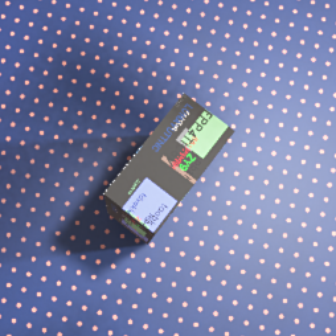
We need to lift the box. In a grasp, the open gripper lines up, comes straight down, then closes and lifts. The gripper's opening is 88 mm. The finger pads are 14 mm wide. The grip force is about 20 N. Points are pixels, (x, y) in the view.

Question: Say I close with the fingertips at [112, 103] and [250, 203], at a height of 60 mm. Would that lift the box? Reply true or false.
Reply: true
